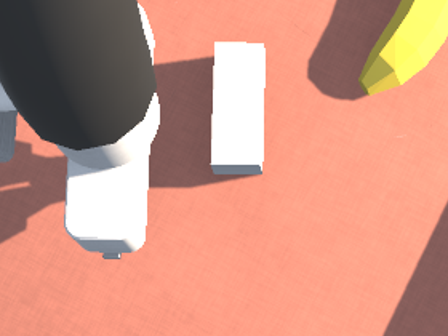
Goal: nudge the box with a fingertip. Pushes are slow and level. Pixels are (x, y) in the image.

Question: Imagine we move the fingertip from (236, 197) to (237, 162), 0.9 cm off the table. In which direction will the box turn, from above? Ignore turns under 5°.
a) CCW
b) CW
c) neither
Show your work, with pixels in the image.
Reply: In the image, it goes mostly up.
The center of mass is at (238, 108).
The push's line passes through the center of mass.
Pushing up, through the center of mass, slides it with almost no turn.
Answer: c
